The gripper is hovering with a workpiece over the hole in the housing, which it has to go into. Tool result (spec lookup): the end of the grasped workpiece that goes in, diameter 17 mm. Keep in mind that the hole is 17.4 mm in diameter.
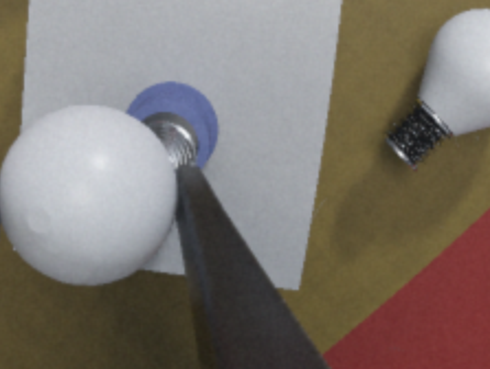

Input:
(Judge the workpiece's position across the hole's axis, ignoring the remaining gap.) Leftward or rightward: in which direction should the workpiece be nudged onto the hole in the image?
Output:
Leftward
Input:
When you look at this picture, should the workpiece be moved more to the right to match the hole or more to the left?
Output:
left
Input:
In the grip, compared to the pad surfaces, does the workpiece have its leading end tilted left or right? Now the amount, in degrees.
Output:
Right, 30.3°
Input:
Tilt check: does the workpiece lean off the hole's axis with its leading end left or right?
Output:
Right
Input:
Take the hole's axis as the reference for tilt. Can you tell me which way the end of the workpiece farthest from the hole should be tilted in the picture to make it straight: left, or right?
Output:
Right
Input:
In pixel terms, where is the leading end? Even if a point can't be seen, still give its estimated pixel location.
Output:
(166, 154)
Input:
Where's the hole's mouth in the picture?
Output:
(165, 145)
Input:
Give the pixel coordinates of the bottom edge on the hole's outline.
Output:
(163, 177)
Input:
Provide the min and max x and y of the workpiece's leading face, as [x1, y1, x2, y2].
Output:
[138, 123, 196, 185]
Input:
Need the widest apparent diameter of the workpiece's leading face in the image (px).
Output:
64 px
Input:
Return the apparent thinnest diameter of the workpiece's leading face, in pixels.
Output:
56 px
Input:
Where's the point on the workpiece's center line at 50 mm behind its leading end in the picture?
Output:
(57, 210)
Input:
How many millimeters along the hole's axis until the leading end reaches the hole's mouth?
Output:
Can't tell exactly when looking along the axis: roughly 0 to 19 mm. A look from the side would help.
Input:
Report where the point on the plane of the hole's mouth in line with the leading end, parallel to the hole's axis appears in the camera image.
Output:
(170, 142)
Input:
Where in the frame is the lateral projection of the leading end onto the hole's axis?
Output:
(160, 157)
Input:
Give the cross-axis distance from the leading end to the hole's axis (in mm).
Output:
1.6 mm
